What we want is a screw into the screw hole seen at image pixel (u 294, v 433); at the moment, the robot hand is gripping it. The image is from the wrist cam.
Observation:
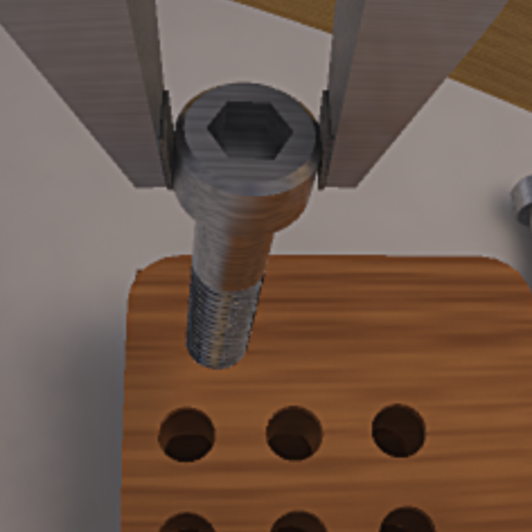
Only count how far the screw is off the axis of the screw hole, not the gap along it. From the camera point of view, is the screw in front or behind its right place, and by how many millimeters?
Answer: Behind, 7 mm
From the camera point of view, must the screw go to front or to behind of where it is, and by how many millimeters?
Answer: To front, 7 mm
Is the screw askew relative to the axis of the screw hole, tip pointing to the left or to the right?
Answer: left
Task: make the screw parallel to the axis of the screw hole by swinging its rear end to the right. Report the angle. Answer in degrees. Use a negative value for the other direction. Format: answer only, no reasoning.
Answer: -3
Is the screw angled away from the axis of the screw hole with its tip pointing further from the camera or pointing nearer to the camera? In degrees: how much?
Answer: nearer, 3°
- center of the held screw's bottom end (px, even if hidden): (216,342)
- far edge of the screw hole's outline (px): (298,406)
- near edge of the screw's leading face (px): (211,368)
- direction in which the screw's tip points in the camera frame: [-0.10, 0.46, 0.88]
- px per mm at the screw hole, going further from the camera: 3.2
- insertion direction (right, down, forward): [-0.04, 0.43, 0.90]
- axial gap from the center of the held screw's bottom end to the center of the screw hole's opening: 42 mm
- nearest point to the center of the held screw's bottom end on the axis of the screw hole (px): (310,384)
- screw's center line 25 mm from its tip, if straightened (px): (217,297)
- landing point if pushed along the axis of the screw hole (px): (215,397)
